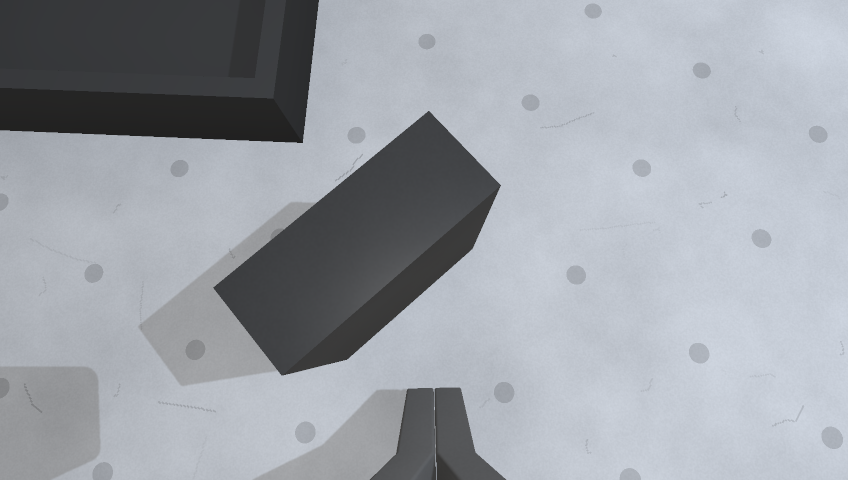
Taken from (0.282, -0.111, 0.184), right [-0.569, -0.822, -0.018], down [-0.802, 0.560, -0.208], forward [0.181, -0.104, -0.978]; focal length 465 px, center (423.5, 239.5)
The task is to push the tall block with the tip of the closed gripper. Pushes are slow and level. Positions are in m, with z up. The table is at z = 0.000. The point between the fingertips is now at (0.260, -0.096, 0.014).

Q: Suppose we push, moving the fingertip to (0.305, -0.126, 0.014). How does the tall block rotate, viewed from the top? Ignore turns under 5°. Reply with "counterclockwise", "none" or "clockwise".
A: counterclockwise

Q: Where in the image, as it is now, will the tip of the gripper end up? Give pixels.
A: (429, 261)

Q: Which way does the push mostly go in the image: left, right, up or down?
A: up
